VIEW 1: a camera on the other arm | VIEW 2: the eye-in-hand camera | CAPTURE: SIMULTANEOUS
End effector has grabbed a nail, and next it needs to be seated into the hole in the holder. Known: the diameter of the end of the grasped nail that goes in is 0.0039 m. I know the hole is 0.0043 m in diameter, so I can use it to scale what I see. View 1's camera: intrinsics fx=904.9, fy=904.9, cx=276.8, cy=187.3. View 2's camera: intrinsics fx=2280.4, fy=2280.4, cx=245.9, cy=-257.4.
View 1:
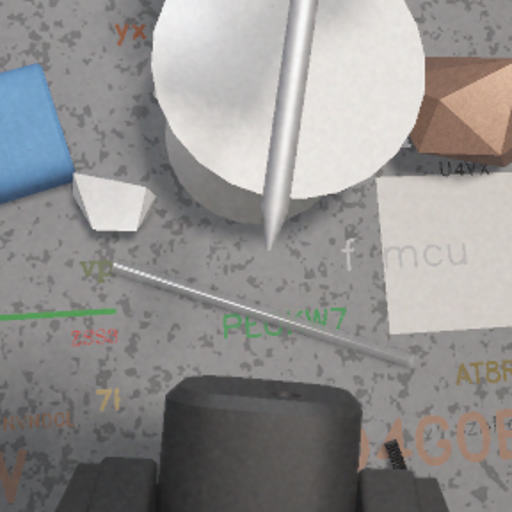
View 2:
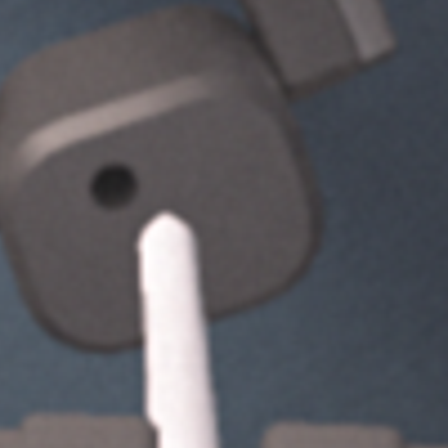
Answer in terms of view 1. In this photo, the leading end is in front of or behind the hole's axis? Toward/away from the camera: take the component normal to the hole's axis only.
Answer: In front

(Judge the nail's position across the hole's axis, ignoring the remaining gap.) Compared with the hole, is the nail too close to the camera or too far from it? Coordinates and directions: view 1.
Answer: Too close

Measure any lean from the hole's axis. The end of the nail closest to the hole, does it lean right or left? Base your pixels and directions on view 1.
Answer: It leans left.

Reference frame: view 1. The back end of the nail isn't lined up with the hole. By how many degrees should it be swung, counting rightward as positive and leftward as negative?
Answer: -4°

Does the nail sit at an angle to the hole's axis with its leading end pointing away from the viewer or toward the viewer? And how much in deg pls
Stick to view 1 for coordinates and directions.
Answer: Away, 1°

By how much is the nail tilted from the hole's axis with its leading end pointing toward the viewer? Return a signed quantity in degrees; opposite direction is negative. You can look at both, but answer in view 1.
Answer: -1
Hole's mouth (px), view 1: (285, 394)
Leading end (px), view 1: (268, 250)
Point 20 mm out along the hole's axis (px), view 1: (296, 249)
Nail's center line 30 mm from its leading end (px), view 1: (299, 35)
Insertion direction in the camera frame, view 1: [-0.08, 0.99, -0.08]
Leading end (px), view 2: (165, 218)
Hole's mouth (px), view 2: (114, 187)
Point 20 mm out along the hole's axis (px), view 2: (132, 271)
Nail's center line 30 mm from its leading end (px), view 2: (179, 382)
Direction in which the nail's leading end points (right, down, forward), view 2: [-0.06, -0.15, 0.99]
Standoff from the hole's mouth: 19.5 mm
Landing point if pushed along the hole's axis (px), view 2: (144, 140)
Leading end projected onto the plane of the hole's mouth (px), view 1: (257, 395)
